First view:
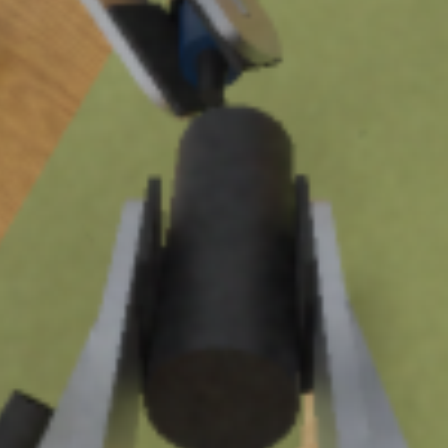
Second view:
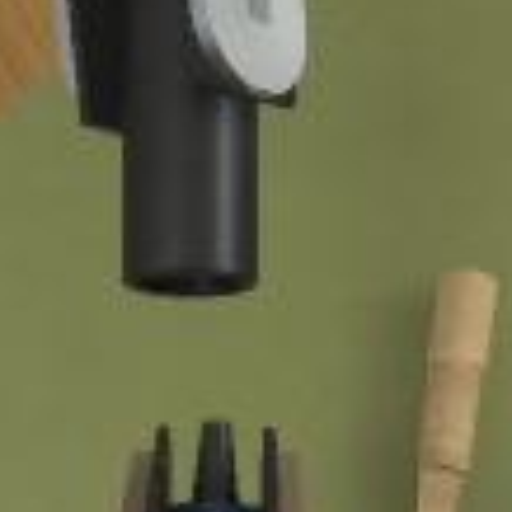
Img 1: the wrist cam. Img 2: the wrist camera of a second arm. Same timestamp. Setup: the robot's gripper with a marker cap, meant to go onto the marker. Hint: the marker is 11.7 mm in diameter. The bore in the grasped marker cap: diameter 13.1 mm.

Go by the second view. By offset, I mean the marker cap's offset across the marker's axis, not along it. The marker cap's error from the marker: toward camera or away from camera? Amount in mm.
Away from camera, 1.7 mm.
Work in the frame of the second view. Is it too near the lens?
No
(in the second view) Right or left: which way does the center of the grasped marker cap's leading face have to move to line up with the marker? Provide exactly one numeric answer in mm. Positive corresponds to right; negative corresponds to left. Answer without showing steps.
3.5
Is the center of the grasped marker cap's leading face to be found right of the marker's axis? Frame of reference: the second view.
no
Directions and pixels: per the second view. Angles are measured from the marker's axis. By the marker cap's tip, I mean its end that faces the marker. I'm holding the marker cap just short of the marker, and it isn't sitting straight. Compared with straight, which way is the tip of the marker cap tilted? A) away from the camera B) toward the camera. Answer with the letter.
A
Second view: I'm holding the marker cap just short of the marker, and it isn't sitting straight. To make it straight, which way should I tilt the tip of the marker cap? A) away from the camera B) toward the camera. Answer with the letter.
B
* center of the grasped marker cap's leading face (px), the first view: x=235, y=154
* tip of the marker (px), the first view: x=211, y=96
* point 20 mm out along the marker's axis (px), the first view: x=209, y=172
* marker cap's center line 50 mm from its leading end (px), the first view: x=222, y=402
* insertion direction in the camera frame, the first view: [-0.03, -0.63, 0.77]
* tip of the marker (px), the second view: x=216, y=422
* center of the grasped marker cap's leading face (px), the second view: x=189, y=285
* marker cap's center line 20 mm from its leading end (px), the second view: x=190, y=124
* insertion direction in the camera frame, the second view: [-0.01, 0.99, -0.12]
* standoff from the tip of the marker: 17.2 mm
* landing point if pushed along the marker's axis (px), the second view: x=187, y=424
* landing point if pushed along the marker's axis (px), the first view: x=235, y=90
